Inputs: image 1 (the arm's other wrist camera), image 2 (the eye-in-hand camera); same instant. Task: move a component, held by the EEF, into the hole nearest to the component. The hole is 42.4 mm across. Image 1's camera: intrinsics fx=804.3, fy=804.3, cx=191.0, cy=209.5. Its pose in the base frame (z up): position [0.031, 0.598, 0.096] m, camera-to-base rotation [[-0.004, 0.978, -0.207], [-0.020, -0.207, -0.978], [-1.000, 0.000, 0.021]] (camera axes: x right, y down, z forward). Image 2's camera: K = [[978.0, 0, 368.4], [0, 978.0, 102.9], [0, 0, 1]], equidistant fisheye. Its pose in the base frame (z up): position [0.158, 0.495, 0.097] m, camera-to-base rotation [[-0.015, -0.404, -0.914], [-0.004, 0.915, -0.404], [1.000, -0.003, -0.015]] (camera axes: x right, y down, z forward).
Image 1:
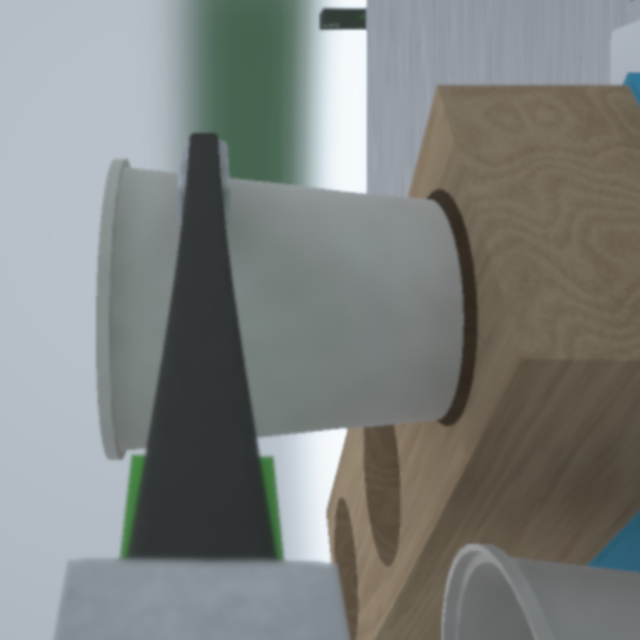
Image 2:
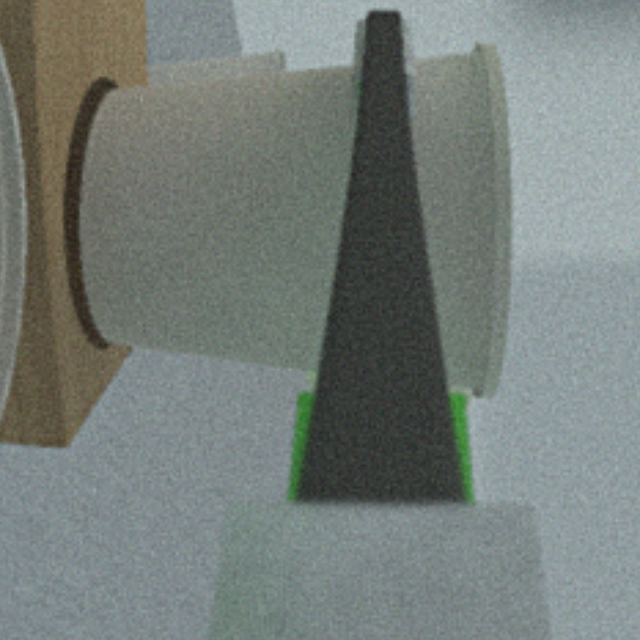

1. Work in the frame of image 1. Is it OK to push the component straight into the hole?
Yes. It's lined up and straight, so slide it straight in.
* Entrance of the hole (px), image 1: [438, 305]
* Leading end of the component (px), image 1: [428, 308]
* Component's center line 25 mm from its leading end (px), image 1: [289, 307]
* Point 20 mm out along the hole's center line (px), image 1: [327, 305]
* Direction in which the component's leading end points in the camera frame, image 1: [1.00, 0.00, -0.01]
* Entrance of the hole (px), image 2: [106, 213]
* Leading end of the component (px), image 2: [118, 216]
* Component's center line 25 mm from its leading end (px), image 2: [279, 219]
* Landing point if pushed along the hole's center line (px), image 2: [105, 215]
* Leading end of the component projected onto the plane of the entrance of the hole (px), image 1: [439, 308]
